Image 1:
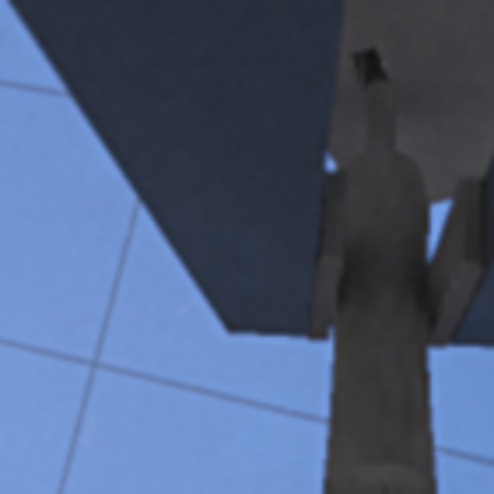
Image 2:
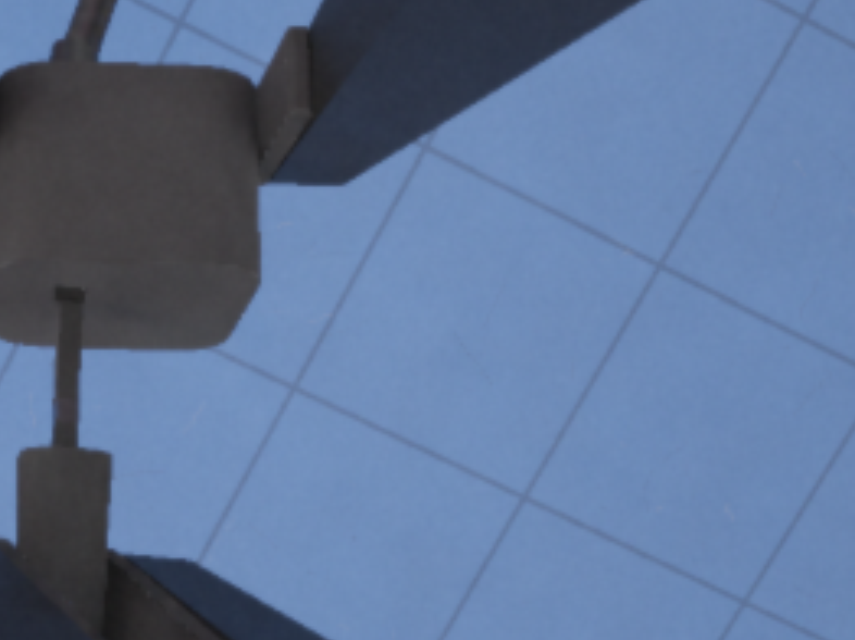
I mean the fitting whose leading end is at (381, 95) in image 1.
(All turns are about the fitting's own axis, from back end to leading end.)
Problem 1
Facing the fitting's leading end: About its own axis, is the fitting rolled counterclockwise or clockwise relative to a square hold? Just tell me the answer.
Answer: clockwise
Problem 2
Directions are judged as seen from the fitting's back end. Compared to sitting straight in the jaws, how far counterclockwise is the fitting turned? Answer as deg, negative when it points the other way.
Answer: +19
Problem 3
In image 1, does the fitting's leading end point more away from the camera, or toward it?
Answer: away
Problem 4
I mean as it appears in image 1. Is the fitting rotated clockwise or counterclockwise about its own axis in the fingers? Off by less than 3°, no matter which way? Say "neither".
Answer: counterclockwise
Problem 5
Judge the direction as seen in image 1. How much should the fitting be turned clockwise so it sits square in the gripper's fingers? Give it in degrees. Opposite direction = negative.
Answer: +19
